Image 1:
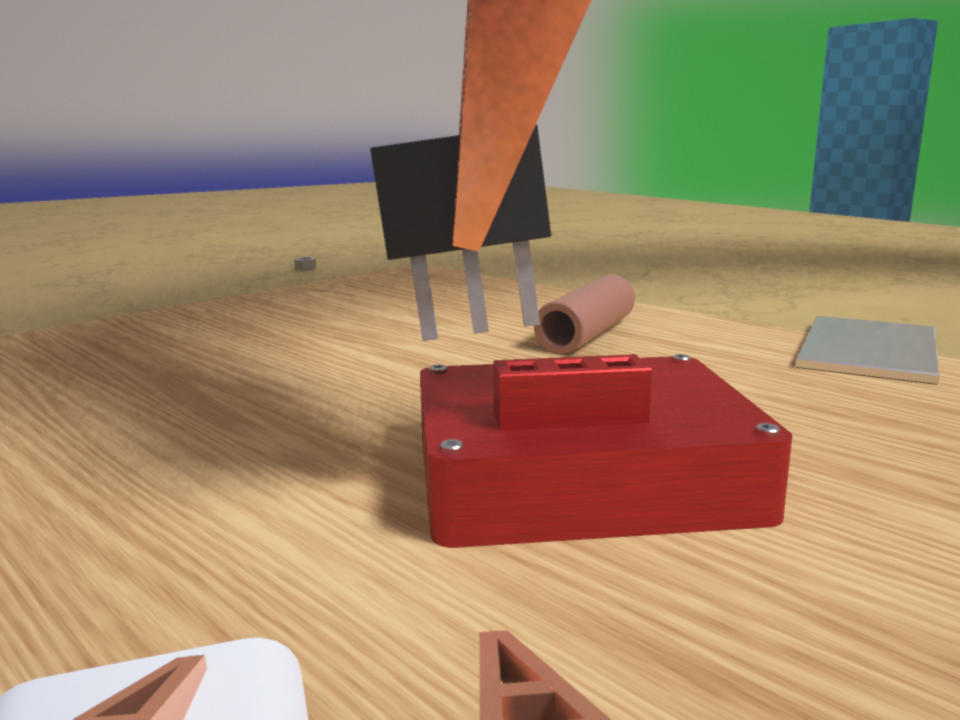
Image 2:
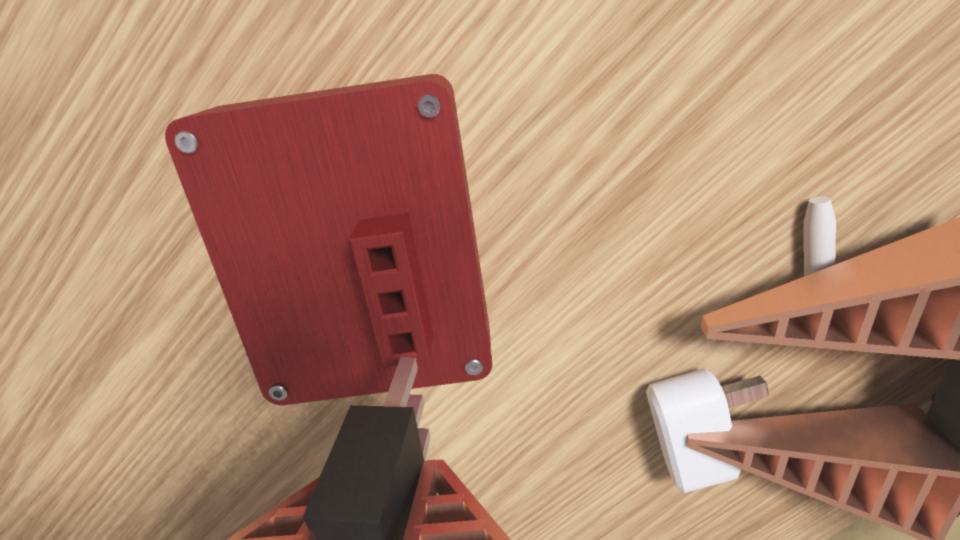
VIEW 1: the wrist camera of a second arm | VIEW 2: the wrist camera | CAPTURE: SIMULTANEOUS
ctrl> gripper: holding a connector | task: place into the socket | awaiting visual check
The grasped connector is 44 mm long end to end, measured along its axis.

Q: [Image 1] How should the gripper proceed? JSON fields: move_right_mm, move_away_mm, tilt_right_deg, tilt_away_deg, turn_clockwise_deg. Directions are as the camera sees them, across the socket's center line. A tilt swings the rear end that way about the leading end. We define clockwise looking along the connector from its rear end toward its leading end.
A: {"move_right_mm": 21.5, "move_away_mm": 6.3, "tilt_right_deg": 8, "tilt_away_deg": -8, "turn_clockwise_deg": -4}
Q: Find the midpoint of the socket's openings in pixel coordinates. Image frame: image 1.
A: (570, 363)
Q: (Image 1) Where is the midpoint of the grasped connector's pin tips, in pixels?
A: (481, 332)
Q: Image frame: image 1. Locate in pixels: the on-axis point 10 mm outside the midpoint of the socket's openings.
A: (571, 324)
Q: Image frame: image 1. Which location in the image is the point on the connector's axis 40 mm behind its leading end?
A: (456, 159)
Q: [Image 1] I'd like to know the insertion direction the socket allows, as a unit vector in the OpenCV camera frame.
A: [0.01, 0.96, 0.28]
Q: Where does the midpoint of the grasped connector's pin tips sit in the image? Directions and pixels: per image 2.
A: (416, 399)
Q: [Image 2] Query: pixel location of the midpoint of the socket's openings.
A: (391, 304)
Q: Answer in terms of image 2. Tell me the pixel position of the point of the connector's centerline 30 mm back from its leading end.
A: (384, 509)
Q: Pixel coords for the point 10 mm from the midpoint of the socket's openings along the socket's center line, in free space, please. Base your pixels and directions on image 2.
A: (386, 325)
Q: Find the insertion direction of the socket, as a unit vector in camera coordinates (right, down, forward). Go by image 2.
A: [-0.02, -0.42, 0.91]
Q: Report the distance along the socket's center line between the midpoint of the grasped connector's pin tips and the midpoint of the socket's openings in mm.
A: 10 mm
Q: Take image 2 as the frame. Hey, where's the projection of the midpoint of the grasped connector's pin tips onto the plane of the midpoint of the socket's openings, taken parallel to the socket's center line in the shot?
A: (419, 376)
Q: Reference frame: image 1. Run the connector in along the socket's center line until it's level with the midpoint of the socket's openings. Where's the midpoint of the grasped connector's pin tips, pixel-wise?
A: (481, 371)
